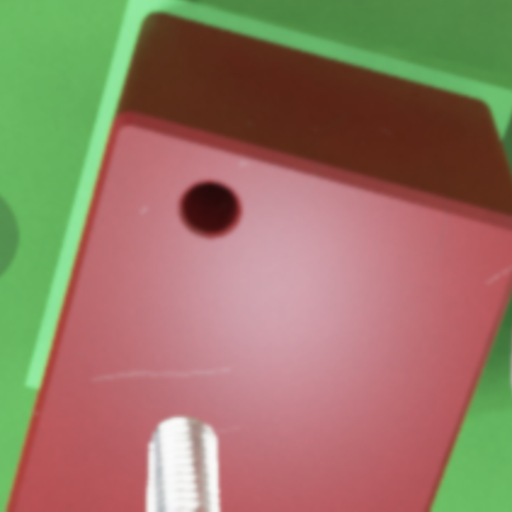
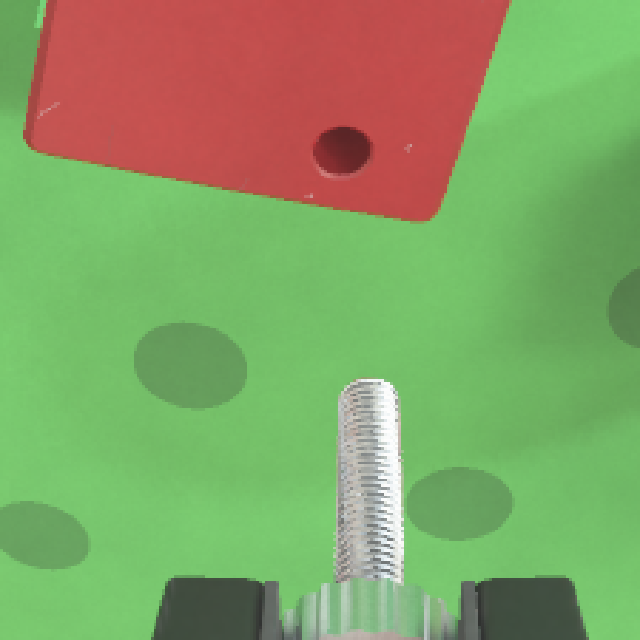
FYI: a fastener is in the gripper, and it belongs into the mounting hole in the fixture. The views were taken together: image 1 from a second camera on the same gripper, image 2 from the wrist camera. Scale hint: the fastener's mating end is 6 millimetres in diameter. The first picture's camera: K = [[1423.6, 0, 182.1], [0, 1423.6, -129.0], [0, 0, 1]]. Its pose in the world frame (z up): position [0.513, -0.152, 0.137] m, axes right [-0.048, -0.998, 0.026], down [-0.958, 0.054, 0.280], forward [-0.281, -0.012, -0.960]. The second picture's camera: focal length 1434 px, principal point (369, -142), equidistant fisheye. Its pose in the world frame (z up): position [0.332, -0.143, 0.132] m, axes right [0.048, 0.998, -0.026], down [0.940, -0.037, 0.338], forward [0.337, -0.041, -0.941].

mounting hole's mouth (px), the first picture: (210, 209)
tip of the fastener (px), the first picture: (182, 441)
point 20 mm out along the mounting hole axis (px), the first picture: (199, 297)
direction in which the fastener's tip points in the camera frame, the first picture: [0.00, -0.31, 0.95]
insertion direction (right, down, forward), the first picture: [0.08, -0.25, 0.96]
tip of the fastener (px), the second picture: (369, 399)
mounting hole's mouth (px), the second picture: (342, 153)
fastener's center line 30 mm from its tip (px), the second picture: (369, 626)
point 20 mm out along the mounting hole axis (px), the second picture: (352, 250)
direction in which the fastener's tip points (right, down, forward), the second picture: [0.00, -0.31, 0.95]
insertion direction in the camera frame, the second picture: [-0.08, -0.36, 0.93]
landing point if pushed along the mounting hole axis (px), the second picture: (341, 153)
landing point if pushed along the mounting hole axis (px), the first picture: (210, 209)
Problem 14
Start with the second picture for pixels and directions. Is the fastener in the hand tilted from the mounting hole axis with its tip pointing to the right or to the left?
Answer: right
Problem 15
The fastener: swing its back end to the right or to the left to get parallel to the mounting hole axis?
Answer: right
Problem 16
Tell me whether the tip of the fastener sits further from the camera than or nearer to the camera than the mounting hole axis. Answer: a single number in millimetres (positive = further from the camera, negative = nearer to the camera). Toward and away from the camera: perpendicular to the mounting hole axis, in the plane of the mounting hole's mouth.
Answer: 0.0
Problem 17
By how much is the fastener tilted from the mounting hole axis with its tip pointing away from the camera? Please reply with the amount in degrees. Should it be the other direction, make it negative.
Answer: 4
